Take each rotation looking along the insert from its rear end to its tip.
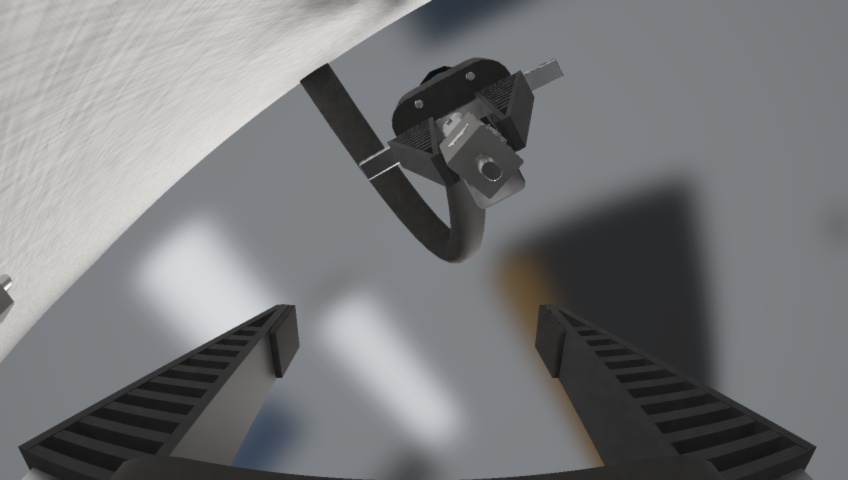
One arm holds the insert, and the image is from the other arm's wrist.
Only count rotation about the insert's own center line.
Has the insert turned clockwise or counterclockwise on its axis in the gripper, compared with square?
Clockwise

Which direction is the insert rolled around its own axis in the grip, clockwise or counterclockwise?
Clockwise
